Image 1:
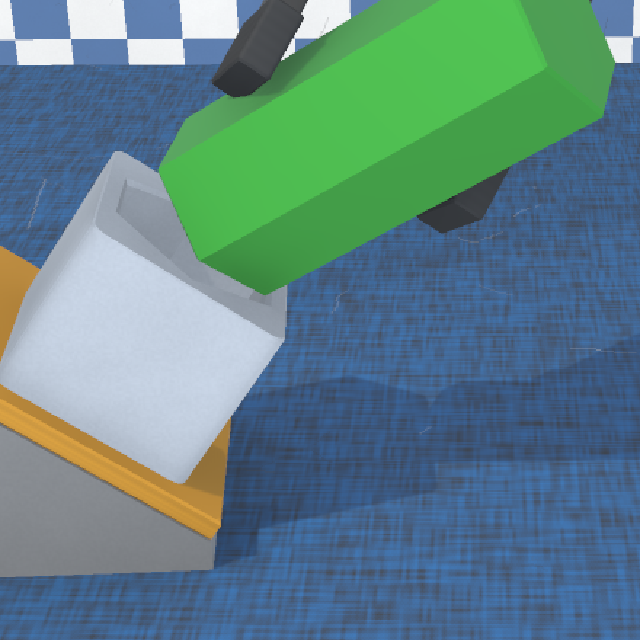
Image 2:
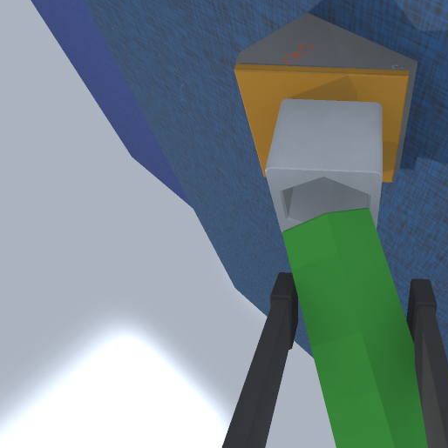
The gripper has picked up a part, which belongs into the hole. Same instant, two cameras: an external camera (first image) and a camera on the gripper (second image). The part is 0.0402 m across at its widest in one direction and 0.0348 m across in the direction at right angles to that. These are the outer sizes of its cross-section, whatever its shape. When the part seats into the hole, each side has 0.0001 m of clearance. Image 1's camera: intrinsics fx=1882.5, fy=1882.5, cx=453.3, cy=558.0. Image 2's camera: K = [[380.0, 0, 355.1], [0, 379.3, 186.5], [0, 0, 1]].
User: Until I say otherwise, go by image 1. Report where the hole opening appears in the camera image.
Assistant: (197, 241)
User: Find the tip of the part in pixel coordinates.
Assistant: (222, 209)
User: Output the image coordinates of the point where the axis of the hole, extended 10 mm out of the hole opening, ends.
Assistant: (222, 203)
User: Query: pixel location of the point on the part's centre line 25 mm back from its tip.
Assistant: (314, 157)
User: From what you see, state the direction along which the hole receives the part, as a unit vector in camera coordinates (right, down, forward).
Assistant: [-0.57, 0.73, 0.38]
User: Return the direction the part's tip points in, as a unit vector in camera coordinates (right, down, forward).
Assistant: [-0.80, 0.33, 0.50]
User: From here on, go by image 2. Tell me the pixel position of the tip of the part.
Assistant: (326, 224)
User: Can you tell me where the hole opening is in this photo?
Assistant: (326, 208)
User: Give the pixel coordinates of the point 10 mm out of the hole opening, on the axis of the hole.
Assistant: (324, 228)
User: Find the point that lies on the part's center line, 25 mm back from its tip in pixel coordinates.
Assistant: (343, 284)
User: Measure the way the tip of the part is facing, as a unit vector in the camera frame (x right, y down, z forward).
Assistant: [-0.29, -0.91, 0.29]
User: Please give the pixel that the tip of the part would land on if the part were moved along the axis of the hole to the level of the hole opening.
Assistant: (327, 207)
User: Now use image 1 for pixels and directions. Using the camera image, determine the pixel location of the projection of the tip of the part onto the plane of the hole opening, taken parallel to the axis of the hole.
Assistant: (201, 242)
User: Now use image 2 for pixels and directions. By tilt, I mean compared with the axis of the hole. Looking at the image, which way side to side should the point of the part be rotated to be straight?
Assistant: Right
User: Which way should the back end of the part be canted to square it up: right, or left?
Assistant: It should be canted left.
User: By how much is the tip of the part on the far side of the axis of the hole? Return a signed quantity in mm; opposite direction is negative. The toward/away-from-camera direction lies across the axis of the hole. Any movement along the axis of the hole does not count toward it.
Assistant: -0.8
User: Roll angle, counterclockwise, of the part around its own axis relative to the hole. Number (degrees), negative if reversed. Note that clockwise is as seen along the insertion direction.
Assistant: -1
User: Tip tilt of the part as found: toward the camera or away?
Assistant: As found, the tip is tilted 18° toward the camera.
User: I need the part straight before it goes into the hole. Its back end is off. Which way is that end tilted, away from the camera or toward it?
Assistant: Away from the camera.
